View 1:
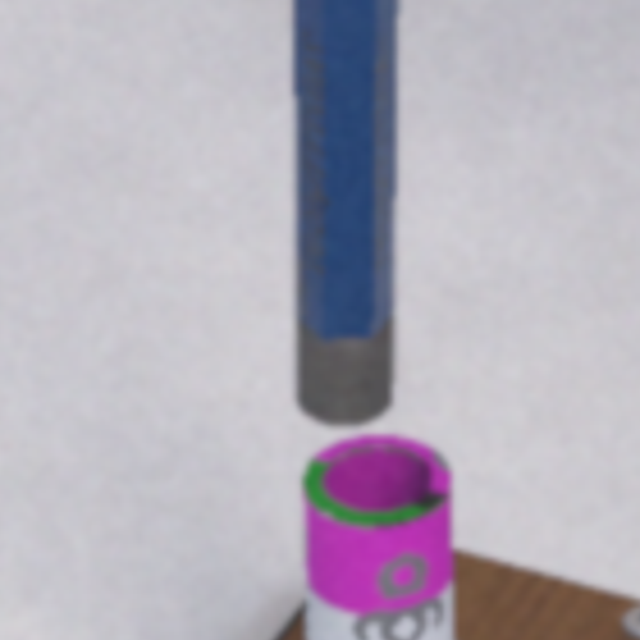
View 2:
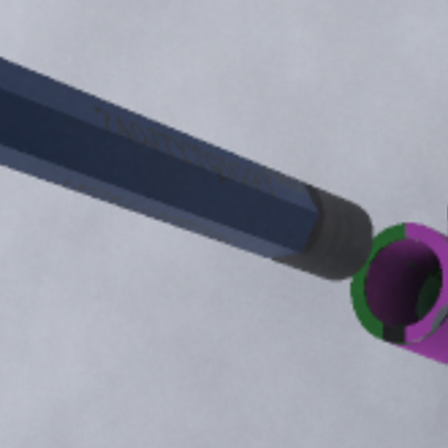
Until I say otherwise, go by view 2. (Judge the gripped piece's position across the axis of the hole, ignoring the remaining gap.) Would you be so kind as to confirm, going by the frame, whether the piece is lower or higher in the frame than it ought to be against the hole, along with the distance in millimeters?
Higher, 2 mm
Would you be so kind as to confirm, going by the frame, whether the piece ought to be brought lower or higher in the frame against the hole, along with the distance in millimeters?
Lower, 2 mm
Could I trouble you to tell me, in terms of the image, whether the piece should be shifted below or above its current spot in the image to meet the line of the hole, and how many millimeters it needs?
Below, 2 mm
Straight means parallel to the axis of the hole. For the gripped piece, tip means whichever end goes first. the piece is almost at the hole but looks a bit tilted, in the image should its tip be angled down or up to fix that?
its tip should be angled down.
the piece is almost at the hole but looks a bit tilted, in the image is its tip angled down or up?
its tip is angled up.
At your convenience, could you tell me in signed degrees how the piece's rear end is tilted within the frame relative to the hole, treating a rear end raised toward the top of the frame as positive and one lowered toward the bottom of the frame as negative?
-2°
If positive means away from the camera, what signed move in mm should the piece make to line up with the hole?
-3 mm
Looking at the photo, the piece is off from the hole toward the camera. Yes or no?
No
